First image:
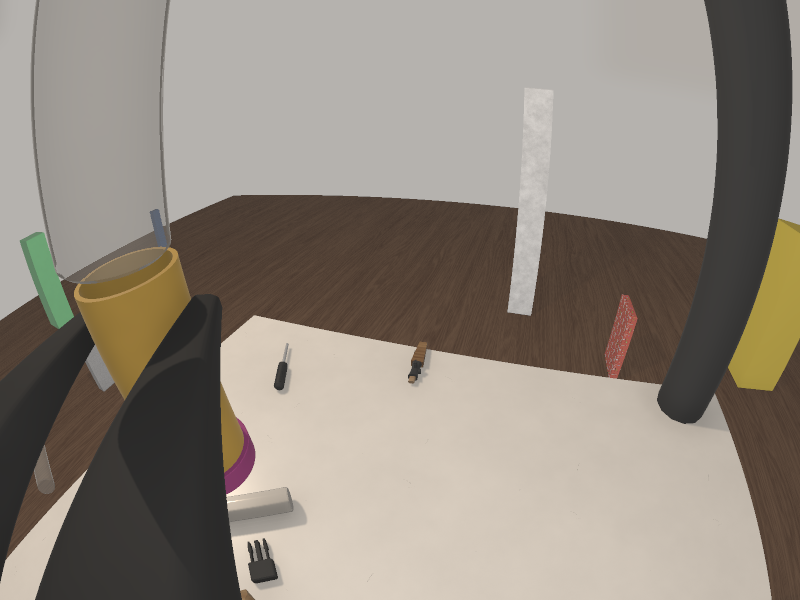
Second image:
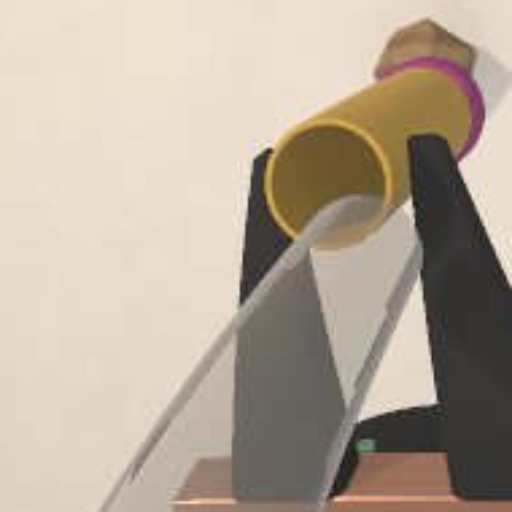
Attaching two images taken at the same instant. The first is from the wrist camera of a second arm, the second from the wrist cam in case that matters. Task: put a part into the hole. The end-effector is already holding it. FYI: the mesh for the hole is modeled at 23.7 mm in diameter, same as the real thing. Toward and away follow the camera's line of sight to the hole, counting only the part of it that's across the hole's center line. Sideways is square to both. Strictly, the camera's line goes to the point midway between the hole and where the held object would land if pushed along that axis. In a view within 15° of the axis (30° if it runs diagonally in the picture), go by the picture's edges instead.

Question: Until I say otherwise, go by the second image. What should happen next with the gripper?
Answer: Swing the part's back end 8 degrees left, pivoting on its tip. Move the part 8 mm left and 12 mm up in the image. Then guide it straight in.
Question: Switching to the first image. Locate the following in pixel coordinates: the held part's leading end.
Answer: (113, 256)
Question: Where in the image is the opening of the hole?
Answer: (124, 271)
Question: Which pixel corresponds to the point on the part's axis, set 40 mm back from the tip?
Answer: (100, 23)
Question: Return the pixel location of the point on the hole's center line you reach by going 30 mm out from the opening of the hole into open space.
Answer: (91, 135)
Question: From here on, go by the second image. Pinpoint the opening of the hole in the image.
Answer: (327, 185)
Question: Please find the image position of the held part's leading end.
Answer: (362, 253)
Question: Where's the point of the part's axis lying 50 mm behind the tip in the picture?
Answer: (292, 368)
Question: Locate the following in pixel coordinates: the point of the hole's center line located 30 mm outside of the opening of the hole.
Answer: (260, 237)
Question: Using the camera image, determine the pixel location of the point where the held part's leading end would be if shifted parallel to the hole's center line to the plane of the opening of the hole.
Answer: (376, 239)
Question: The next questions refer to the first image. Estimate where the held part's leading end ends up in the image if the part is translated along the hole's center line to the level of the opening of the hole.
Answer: (127, 295)
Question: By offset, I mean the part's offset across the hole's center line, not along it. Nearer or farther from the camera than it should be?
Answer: nearer
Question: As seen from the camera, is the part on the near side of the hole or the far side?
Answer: near
